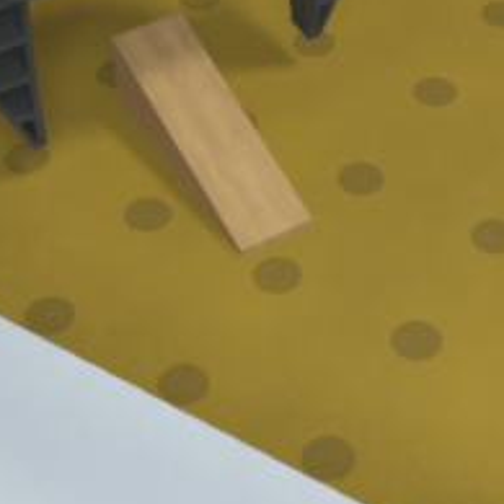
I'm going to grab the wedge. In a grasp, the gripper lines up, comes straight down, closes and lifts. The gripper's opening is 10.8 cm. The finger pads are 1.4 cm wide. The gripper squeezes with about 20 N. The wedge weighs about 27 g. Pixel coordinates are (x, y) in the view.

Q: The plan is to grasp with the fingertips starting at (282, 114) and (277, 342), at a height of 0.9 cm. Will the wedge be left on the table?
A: Yes.
